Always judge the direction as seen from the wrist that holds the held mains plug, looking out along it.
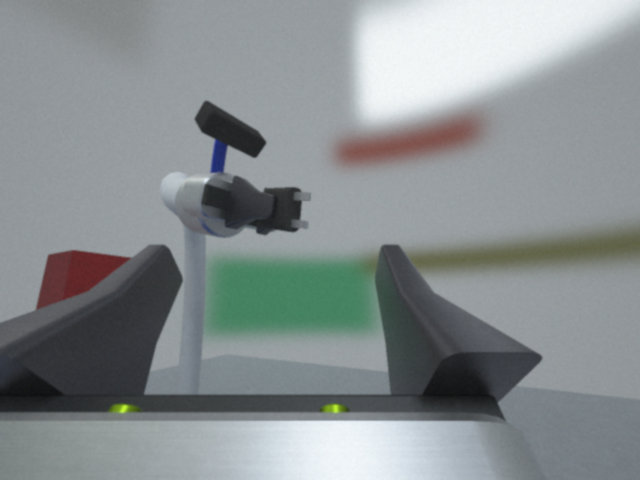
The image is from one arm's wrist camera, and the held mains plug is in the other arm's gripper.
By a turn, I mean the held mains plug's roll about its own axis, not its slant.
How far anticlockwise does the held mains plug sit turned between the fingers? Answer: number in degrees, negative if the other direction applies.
-8
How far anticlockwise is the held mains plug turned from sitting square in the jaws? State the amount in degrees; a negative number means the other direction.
-8
